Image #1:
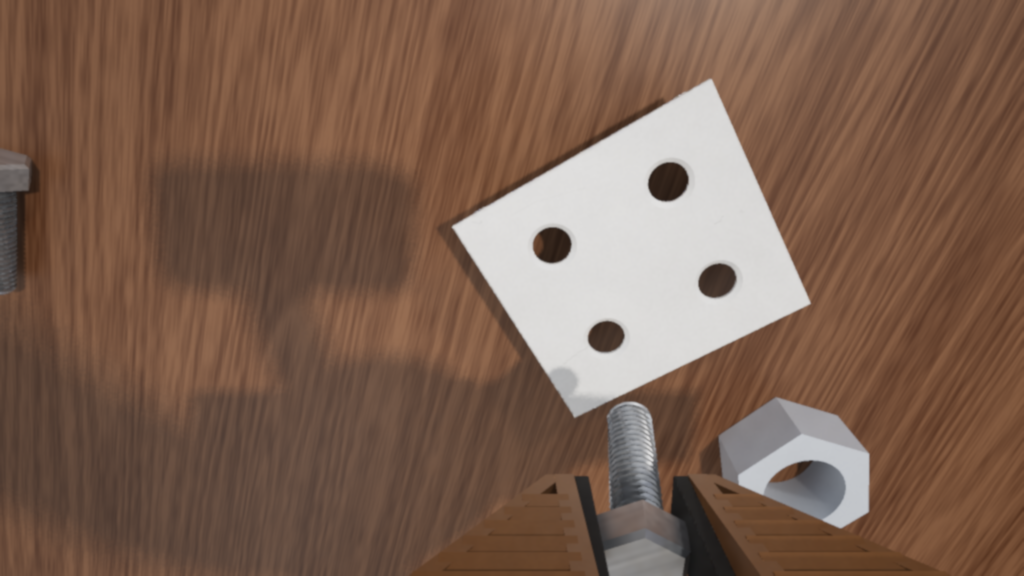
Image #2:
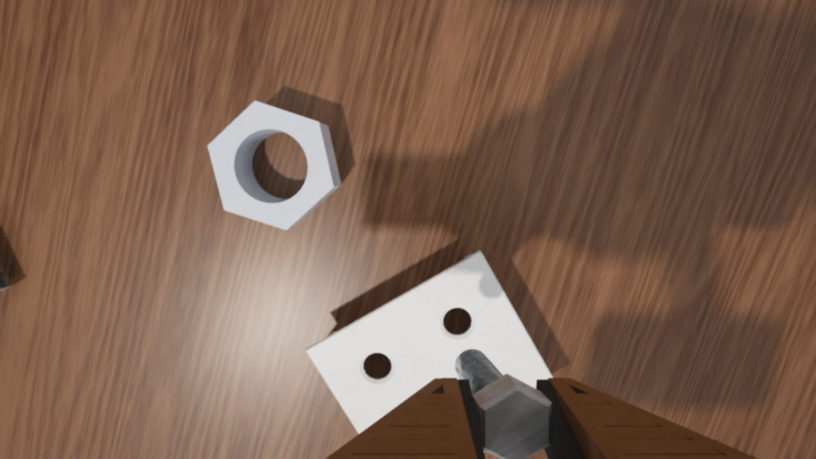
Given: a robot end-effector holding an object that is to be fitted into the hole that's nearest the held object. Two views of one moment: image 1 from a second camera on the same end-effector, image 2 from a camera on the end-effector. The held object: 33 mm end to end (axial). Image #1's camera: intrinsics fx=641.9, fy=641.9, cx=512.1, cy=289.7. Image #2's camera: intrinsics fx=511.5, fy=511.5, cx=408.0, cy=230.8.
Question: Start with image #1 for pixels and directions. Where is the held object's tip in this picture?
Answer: (629, 418)

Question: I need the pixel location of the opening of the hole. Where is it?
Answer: (606, 339)

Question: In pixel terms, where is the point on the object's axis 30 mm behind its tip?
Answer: (639, 554)

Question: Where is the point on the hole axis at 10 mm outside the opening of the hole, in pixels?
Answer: (613, 360)

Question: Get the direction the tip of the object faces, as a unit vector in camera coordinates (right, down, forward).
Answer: [0.11, -0.45, 0.88]

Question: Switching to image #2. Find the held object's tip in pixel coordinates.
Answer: (471, 365)

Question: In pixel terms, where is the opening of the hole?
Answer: (457, 322)

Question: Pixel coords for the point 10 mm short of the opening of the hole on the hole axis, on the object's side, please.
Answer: (461, 334)

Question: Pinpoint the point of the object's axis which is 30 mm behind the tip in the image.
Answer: (512, 420)

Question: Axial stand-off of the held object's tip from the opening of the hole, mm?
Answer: 31 mm

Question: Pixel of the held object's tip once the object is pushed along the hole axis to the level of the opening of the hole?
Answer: (458, 322)

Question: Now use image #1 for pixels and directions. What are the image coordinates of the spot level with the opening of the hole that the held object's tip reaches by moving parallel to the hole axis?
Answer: (606, 339)

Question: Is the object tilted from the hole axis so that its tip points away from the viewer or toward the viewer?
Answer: Toward

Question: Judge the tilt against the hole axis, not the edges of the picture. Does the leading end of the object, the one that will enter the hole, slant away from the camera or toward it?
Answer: toward

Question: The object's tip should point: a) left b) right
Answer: a

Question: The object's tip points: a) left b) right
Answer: b
